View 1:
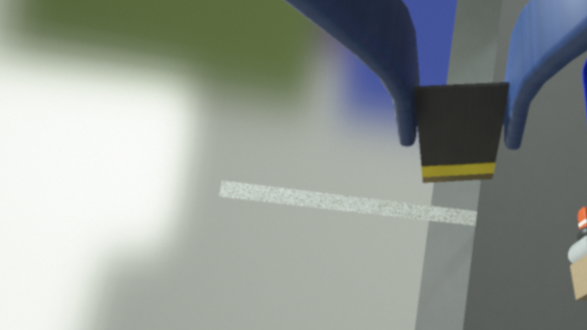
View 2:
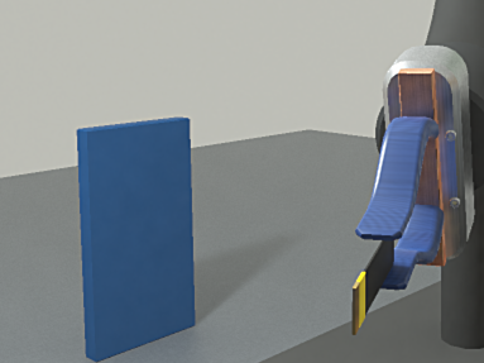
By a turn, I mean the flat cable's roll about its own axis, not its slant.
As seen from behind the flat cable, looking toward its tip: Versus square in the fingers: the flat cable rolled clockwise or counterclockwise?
Counterclockwise
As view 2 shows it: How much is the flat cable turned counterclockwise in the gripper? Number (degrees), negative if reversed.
-6
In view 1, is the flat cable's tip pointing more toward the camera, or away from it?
Away
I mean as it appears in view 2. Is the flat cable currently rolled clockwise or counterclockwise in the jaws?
Clockwise
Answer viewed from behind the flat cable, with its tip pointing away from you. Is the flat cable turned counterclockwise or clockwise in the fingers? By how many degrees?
Counterclockwise, 6 deg
